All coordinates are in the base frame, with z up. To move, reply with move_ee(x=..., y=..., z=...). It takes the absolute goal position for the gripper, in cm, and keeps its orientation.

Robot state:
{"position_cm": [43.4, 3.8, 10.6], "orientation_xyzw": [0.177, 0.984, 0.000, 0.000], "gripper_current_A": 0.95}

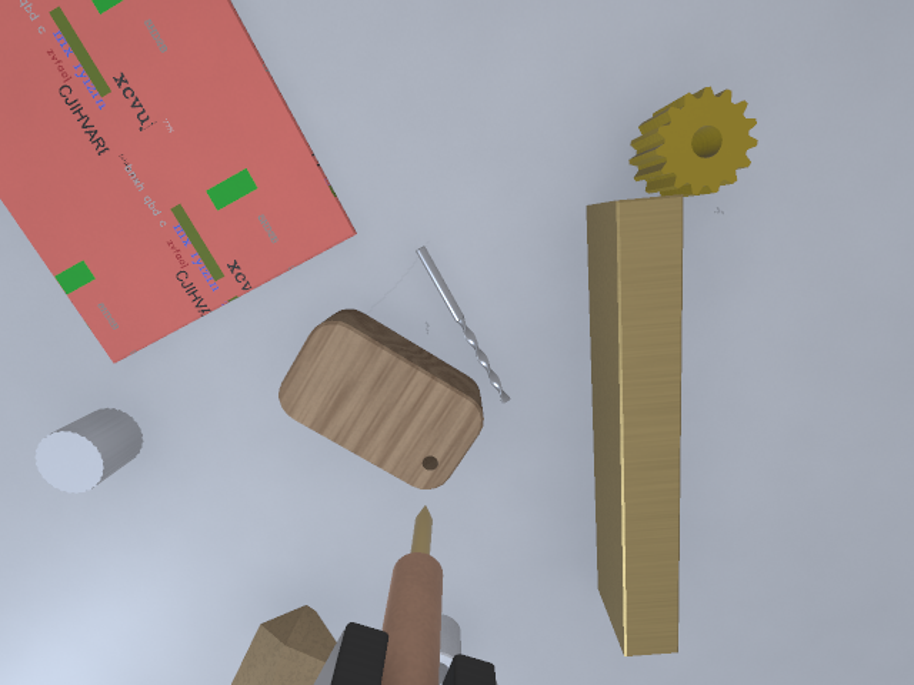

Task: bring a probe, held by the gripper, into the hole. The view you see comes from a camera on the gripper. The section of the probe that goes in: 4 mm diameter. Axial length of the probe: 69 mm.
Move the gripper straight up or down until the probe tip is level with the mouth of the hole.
move_ee(x=43.4, y=3.8, z=8.3)
